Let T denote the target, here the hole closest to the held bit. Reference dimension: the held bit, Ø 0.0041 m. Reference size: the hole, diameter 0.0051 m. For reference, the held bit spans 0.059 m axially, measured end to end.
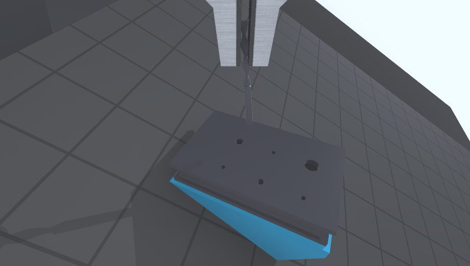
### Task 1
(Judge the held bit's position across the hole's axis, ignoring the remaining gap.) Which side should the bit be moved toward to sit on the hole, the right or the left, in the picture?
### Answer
left
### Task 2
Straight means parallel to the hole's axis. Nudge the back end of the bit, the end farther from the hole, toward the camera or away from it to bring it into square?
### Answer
Toward the camera
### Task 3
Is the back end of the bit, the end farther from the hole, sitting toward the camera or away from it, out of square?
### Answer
Away from it
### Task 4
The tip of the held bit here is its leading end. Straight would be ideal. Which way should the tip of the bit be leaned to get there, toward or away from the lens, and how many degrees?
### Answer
Away from the lens, 5°
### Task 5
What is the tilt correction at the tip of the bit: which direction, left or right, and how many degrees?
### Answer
Left, 6°
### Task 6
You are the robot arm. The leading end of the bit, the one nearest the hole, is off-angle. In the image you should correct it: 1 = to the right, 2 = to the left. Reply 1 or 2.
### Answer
2
